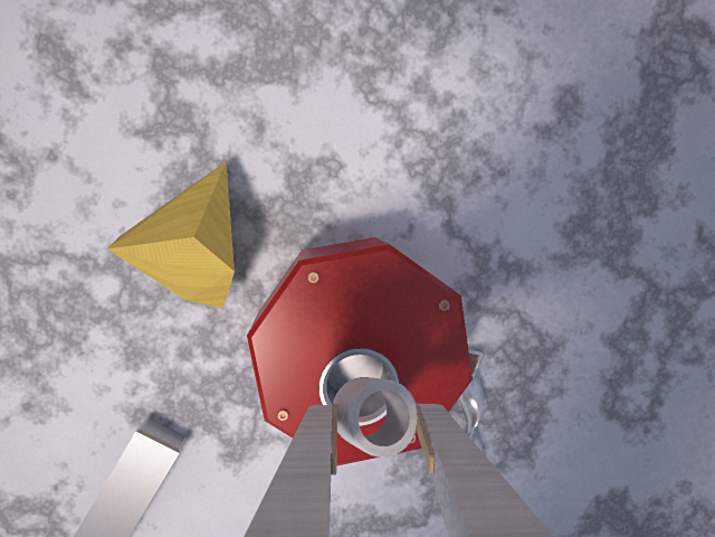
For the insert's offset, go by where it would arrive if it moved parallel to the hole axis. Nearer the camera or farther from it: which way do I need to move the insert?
Nearer the camera.
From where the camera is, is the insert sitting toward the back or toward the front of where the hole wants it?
back
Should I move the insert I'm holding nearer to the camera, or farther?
I should move it nearer.
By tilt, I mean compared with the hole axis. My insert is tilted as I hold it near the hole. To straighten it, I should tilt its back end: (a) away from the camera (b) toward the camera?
a
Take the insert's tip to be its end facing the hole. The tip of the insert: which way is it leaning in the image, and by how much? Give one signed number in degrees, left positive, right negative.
16°
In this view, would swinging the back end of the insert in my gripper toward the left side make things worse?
No
